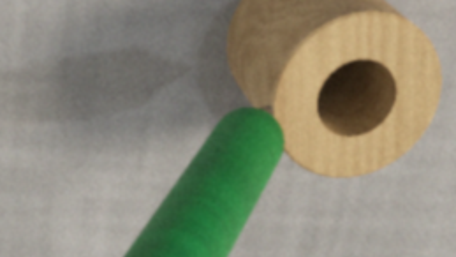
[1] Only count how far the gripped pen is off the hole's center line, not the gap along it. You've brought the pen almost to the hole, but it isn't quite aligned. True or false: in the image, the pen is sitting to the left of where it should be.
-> True
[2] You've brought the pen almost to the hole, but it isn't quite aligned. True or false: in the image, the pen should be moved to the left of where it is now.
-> False
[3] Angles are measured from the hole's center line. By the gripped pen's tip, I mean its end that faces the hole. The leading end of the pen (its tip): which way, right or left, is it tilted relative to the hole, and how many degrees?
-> Right, 22.3°
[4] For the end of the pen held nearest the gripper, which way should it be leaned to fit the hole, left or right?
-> right
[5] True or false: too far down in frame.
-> True
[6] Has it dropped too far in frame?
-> Yes
